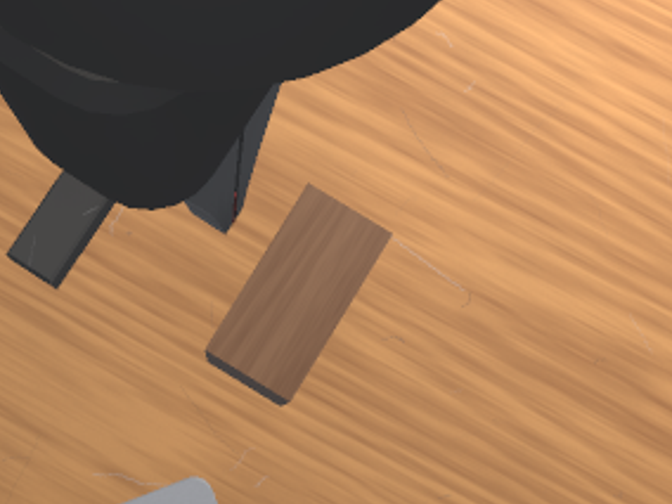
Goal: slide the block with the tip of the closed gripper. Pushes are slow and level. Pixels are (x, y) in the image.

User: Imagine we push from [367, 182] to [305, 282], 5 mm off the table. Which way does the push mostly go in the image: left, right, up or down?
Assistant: down

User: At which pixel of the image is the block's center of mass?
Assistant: [293, 302]

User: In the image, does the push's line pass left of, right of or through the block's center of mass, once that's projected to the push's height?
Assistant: Through it

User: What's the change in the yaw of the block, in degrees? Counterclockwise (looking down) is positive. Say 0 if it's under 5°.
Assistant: 0
